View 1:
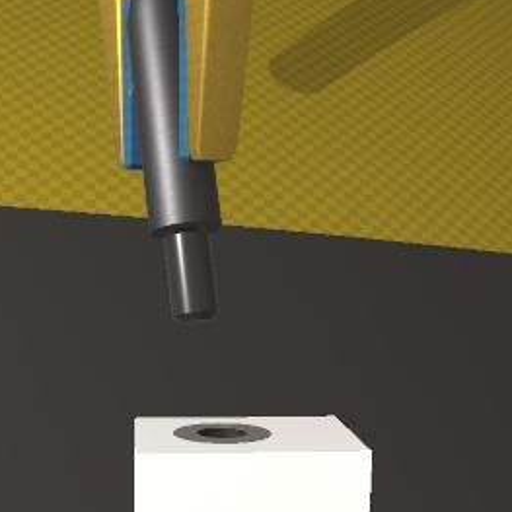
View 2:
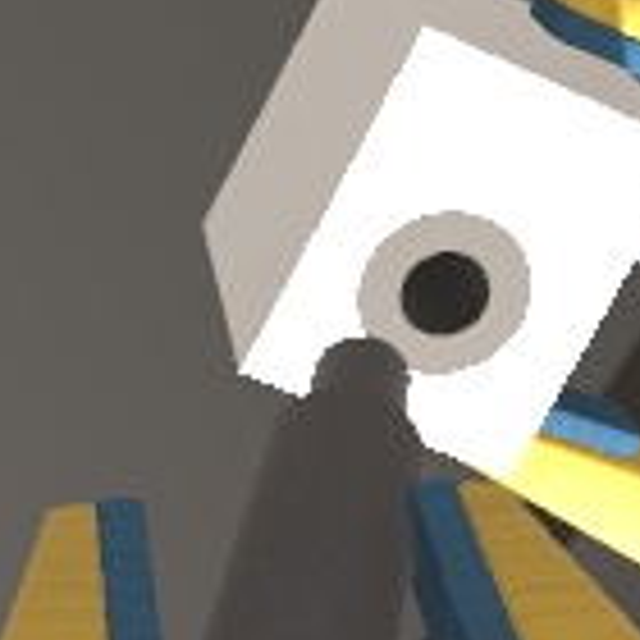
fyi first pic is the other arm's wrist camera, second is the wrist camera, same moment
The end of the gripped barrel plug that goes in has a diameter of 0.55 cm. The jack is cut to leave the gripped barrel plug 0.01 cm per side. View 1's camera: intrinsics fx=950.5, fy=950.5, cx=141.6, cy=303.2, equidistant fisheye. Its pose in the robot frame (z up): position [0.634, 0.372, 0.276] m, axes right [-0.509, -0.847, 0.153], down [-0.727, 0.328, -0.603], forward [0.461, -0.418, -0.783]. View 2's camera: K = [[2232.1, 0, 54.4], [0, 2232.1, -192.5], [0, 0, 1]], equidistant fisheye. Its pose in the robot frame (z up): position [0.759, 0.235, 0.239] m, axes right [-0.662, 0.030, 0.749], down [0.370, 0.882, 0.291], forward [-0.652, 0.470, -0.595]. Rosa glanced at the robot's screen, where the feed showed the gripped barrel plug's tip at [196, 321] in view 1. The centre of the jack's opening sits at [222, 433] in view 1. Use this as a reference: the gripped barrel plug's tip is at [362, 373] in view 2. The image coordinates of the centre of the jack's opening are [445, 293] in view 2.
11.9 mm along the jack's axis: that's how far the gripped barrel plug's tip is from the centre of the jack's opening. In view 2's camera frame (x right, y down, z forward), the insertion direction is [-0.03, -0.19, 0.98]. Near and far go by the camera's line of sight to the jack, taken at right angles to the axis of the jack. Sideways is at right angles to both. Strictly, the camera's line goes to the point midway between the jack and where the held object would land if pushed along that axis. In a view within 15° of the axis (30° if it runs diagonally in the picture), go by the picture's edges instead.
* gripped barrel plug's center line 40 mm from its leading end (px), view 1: [159, 10]
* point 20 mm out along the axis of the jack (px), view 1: [223, 253]
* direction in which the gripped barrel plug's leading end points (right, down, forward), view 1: [0.10, 0.98, -0.15]
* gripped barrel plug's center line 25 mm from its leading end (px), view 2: [313, 599]
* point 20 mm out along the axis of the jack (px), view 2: [515, 439]
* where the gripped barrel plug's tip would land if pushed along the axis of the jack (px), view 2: [332, 291]
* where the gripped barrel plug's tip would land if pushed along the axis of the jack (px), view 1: [195, 421]

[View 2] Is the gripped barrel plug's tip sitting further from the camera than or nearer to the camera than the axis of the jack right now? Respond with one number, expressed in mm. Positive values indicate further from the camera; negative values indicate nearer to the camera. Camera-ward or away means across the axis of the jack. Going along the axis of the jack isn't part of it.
-3.2

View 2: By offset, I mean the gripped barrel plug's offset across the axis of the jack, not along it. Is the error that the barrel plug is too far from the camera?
No
